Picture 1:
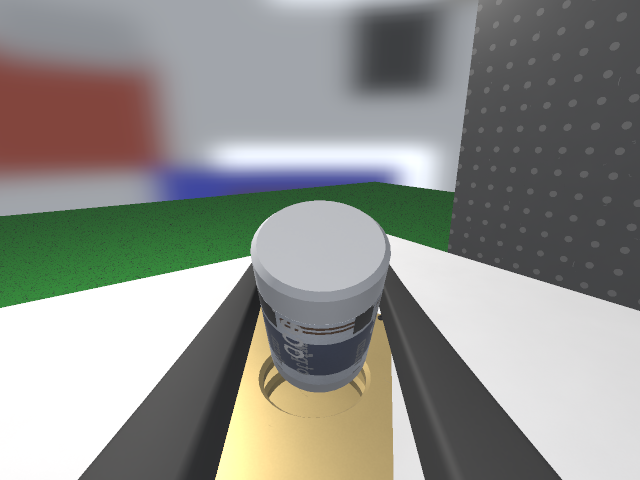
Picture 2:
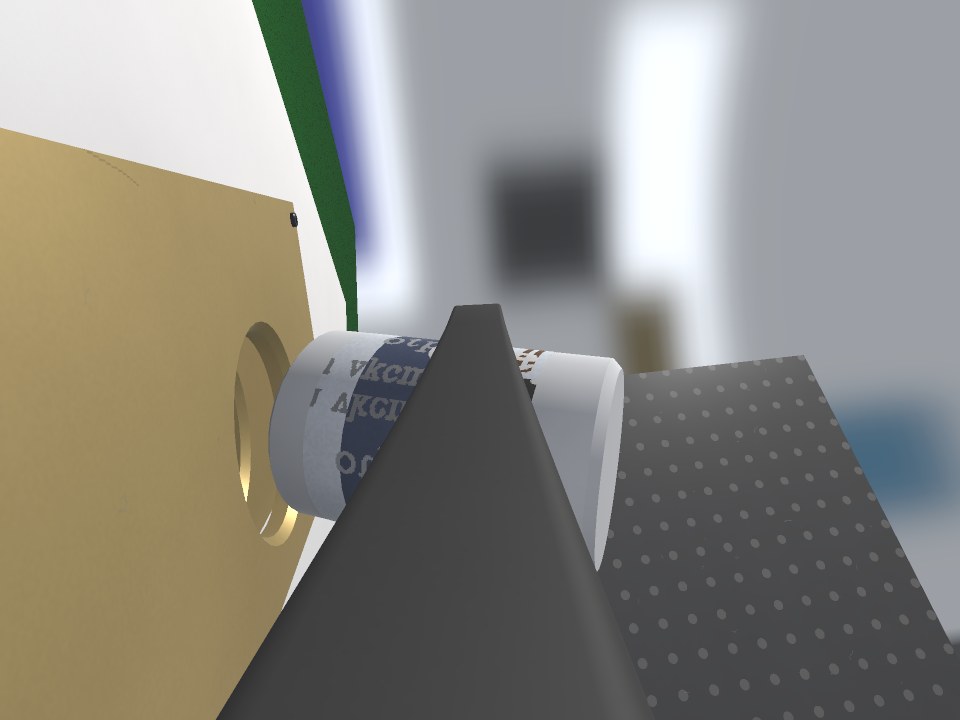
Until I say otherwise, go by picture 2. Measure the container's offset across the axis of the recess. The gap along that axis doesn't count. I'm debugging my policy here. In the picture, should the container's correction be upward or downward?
Downward
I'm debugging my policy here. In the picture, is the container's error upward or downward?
Upward
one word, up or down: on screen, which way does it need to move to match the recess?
down
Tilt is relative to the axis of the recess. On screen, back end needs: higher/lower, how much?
Higher, 14°
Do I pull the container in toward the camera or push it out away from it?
Pull it in toward the camera, 6.0 mm.
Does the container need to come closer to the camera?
Yes.
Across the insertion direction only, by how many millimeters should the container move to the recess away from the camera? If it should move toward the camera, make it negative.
-6.0 mm
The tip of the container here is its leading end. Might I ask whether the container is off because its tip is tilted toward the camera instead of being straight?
No
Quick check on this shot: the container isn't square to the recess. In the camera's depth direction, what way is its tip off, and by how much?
Away from the camera, 24°
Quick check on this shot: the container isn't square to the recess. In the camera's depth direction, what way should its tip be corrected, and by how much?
Toward the camera, 24°
